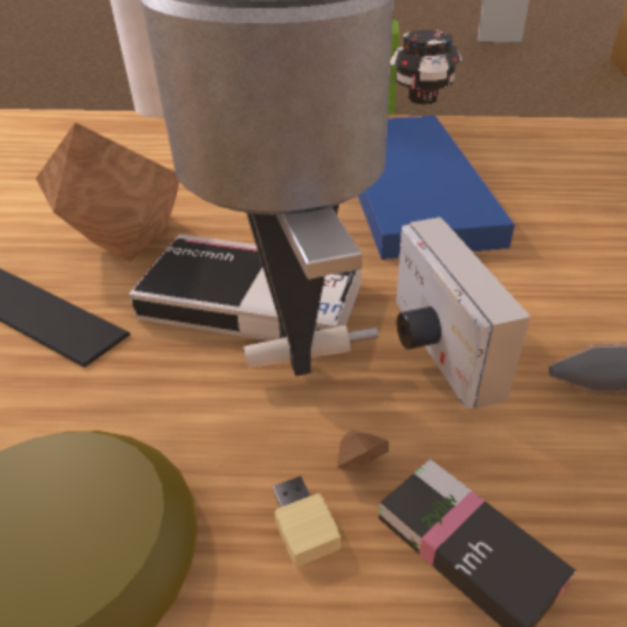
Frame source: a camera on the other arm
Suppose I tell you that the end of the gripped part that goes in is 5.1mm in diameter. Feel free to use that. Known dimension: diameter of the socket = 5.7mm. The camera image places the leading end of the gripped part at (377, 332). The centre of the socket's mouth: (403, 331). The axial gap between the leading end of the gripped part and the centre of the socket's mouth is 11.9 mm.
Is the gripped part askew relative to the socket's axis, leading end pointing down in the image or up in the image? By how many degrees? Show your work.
Leading end at (377, 332)
50 mm back along its center line: (271, 352)
If it were straight, that would be at (272, 355)
The difference has a component of 3.3 px up in the image
At about 2.21 px/mm, that's 3.3 / 2.21 = 1.5 mm
Its rear end leans asin(1.5 / 50) = 2° that way, so its leading end points down in the image
Answer: Down, 2°
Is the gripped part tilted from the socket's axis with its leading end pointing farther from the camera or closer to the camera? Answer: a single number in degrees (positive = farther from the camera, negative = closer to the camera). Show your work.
If it were straight, the gripped part would be seen about 73° from end-on
It's seen about 82° from end-on
Its rear end leans 82 - 73 = 9° farther from the camera, so its leading end points closer to the camera
Answer: -9
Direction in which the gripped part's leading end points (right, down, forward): [0.98, -0.19, 0.09]
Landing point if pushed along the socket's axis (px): (400, 327)
